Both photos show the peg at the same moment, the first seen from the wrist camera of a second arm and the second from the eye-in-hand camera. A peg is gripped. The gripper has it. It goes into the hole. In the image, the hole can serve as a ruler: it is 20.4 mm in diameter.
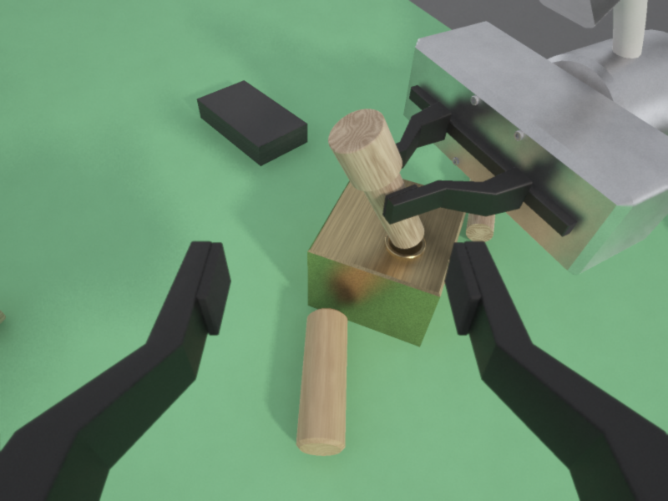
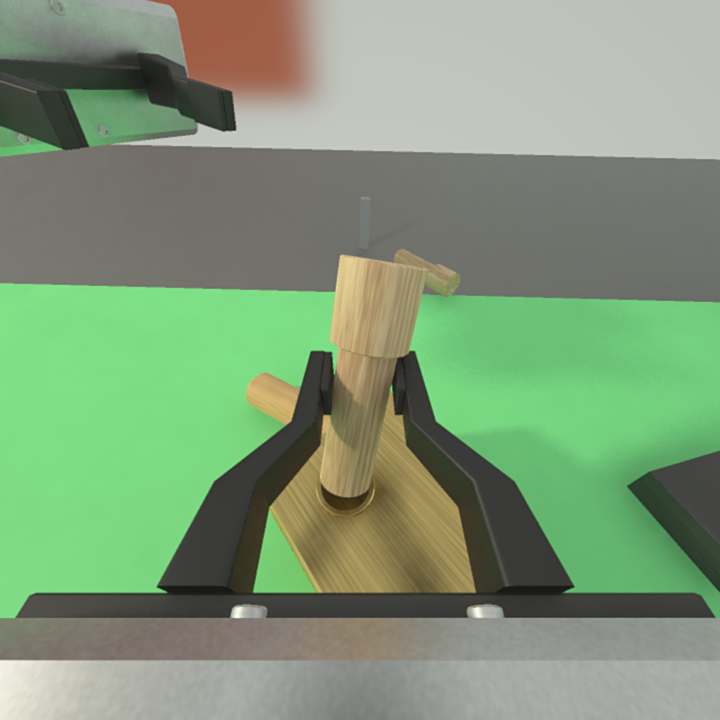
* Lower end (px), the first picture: (407, 234)
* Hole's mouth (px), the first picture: (405, 241)
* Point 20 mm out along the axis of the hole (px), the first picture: (411, 218)
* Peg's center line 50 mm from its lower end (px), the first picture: (379, 178)
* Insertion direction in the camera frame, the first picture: [-0.04, 0.64, 0.77]
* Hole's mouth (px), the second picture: (345, 484)
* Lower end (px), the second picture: (345, 477)
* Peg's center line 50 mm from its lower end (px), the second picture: (366, 360)
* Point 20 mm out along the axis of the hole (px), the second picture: (344, 461)
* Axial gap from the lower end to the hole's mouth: 6.6 mm
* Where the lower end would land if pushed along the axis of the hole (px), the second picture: (345, 484)
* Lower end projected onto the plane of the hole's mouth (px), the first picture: (405, 241)
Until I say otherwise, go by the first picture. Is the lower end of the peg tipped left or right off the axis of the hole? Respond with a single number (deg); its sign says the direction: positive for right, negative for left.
+24
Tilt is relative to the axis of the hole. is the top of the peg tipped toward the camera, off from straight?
yes
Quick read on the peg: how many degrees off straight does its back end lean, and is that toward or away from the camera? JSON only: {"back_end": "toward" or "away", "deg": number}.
{"back_end": "toward", "deg": 12}
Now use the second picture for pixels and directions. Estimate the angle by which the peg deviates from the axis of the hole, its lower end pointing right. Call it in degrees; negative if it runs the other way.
-10
